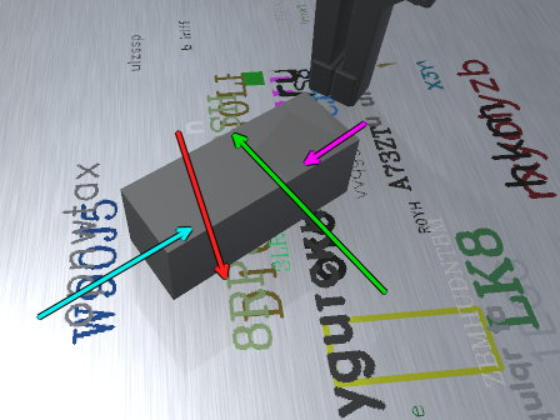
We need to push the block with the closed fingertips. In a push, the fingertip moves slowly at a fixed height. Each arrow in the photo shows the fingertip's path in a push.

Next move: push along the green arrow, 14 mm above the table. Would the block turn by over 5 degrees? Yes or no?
Yes
